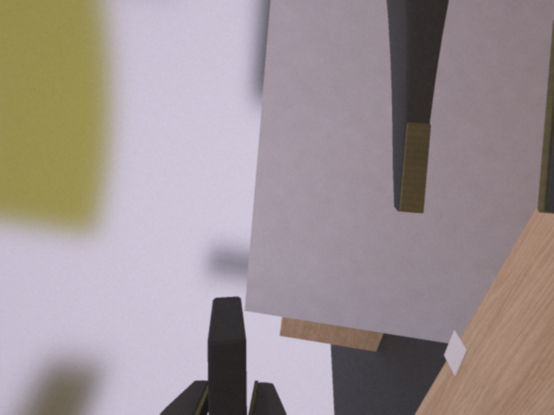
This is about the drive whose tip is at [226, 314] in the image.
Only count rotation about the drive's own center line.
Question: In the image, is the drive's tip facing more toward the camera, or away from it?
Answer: toward
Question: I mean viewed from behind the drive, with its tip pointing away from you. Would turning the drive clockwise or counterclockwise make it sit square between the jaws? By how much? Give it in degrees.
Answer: counterclockwise, 11°
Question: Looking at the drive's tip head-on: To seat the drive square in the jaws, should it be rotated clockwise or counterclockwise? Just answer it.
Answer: clockwise
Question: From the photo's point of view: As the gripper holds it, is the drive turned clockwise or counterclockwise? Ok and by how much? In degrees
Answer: counterclockwise, 11°
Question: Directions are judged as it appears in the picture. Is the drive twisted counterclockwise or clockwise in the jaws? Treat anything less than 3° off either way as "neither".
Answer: counterclockwise
